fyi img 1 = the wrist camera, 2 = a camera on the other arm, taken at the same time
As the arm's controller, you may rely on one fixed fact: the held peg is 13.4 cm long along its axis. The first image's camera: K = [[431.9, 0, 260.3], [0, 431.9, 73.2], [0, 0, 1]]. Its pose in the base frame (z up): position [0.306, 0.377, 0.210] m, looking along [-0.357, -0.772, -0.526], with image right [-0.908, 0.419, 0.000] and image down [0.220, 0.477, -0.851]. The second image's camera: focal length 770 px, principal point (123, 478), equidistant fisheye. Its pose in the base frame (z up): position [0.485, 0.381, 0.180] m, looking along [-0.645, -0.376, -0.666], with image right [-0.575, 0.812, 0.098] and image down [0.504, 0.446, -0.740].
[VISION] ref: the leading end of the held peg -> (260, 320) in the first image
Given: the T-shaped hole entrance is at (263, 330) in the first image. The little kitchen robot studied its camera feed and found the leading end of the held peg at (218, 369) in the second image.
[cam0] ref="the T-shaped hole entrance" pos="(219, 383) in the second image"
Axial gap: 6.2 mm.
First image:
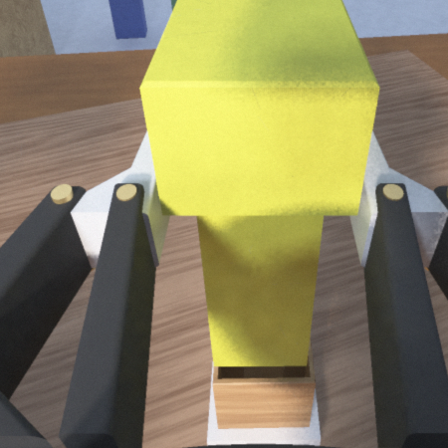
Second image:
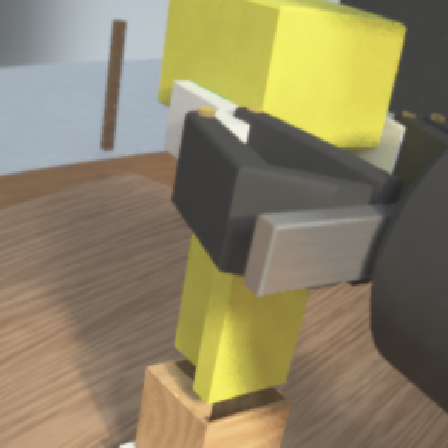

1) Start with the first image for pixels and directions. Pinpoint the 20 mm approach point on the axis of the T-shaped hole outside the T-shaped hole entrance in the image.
(263, 303)

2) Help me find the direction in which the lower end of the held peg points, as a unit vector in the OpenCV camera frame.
[0.00, 0.85, 0.53]

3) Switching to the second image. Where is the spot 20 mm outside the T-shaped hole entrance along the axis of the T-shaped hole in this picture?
(229, 337)

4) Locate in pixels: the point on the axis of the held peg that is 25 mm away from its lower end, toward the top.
(230, 310)

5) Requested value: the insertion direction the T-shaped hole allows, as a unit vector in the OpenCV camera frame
[-0.10, 0.74, 0.67]

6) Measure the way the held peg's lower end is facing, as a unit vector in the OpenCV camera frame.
[-0.10, 0.74, 0.67]

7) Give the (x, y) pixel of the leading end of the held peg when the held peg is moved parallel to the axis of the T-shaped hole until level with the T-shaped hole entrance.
(215, 382)

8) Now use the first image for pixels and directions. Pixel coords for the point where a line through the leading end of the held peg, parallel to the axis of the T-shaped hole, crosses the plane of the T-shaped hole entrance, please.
(260, 328)

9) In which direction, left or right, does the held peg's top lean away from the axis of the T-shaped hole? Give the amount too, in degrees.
0 degrees

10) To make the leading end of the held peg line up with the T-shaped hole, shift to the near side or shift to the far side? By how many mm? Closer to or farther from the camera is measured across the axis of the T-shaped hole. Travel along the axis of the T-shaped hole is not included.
1 mm to the near side
